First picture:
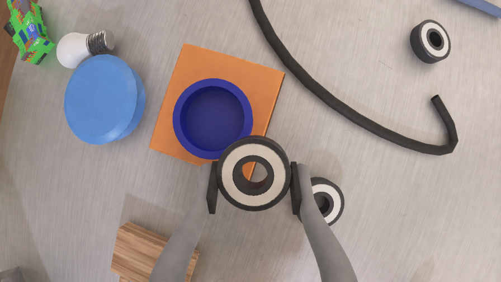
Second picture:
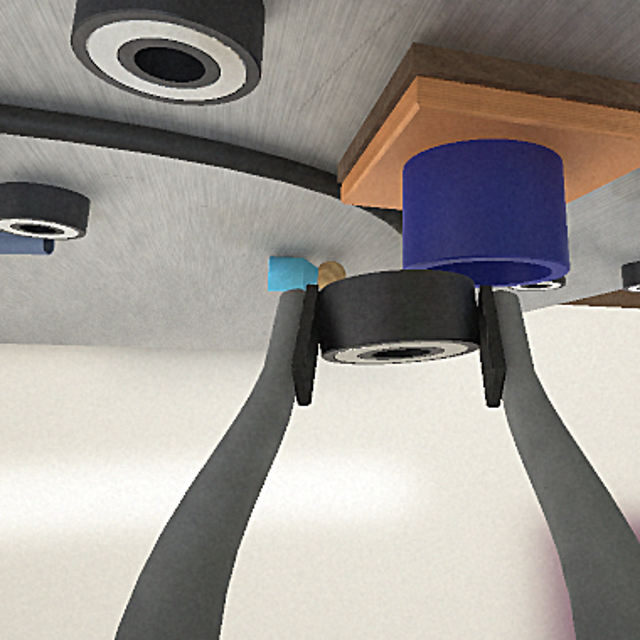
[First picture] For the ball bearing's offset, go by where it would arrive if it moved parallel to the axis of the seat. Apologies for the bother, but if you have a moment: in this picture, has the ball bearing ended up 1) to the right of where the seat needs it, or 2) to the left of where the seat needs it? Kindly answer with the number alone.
1
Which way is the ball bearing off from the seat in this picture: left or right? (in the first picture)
right
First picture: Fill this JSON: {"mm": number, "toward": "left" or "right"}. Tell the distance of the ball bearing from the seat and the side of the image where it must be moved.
{"mm": 19.2, "toward": "left"}
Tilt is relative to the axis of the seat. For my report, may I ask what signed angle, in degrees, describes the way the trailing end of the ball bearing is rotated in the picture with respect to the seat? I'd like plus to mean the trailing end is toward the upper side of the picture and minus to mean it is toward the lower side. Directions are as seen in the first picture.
-5°
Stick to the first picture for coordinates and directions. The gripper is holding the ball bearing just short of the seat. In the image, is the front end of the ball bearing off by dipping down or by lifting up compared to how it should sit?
up
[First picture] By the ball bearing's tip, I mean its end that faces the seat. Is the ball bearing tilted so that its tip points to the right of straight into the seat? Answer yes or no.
yes
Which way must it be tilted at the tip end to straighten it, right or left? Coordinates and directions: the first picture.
left
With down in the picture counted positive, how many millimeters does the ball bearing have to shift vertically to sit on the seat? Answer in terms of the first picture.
-21.4 mm
